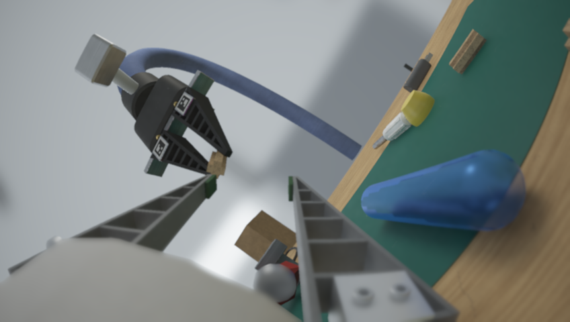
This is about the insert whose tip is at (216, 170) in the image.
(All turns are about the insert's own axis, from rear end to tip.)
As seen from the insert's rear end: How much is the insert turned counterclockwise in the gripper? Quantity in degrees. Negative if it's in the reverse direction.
-15
